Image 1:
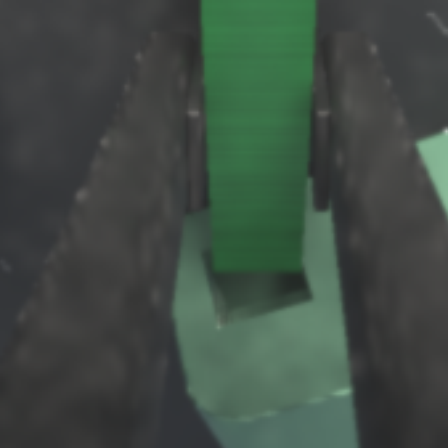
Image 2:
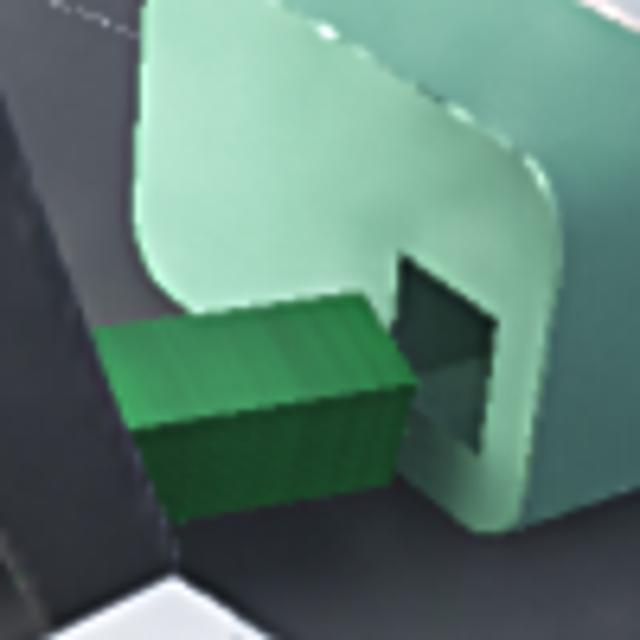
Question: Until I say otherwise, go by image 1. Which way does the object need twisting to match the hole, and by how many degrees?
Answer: Counterclockwise, 13°
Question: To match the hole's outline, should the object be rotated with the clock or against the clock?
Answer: against
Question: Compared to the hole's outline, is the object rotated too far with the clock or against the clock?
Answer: with
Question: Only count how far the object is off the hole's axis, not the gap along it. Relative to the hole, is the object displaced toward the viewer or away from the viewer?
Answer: Away from the viewer
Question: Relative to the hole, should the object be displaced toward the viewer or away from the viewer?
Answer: Toward the viewer
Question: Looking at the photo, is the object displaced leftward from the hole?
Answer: No
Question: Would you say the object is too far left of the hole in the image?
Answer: No
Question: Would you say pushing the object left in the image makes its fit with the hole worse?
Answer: No
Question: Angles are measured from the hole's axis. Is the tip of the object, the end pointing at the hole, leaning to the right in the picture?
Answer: No
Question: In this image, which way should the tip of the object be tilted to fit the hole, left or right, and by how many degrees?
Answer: Right, 12 degrees
